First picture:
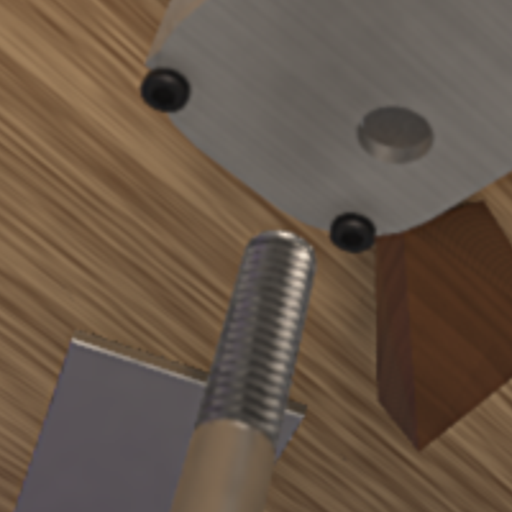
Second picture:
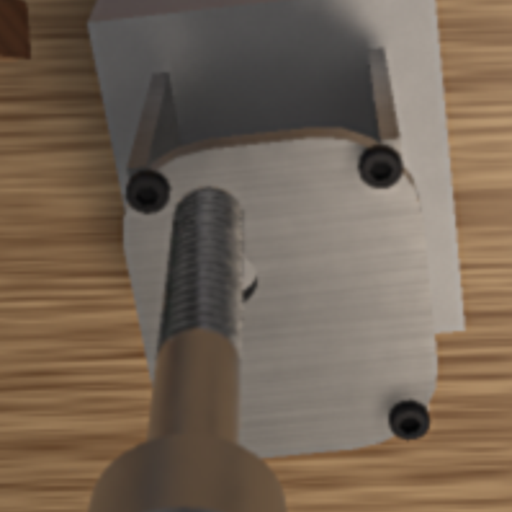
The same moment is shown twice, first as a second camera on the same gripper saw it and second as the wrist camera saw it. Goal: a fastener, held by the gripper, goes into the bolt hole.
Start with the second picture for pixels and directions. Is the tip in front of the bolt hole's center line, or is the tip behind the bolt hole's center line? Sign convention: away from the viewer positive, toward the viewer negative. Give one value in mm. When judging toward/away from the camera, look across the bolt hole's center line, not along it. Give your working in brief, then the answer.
The second picture: tip at (208, 215), bolt hole at (224, 279)
The first picture: tip at (281, 254), bolt hole at (395, 135)
Let g be the gap along the axis, d the offset away from the second picture's camera, and s the offset to the right in the second picture
s ≈ -3.4 mm
In the second picture it looks -8.2 mm out along the axis: 0.6 g + 0.8 d + 0.01 s = -8.2
In the first picture it looks 17.6 mm out along the axis: 0.67 g - 0.43 d - 0.6 s = 17.6
Solving: g = 11.3 mm, d = -18.6 mm
=> -18.6

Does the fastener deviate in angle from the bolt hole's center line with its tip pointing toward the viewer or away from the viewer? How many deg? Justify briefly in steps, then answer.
If it were straight, the fastener would be seen about 34° from end-on
It's seen about 34° from end-on
Its tail end leans 34 - 34 = 0°
=> 0°

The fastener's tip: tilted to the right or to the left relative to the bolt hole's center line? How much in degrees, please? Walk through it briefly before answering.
Tip at (208, 215)
30 mm back along its center line: (198, 368)
If it were straight, that would be at (188, 368)
The difference has a component of 9.4 px to the right
At about 8.83 px/mm, that's 9.4 / 8.83 = 1.1 mm
Its tail end leans asin(1.1 / 30) = 2° that way, so its tip points to the left
=> left, 2°

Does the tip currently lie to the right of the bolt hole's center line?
no
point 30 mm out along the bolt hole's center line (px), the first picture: (374, 316)
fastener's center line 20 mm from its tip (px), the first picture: (250, 378)
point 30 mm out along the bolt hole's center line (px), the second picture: (210, 427)
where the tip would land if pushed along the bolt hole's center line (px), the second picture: (214, 172)
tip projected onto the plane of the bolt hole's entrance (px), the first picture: (294, 194)

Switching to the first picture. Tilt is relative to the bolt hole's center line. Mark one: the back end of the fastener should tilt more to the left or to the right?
right

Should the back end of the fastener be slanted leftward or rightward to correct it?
It should be slanted rightward.
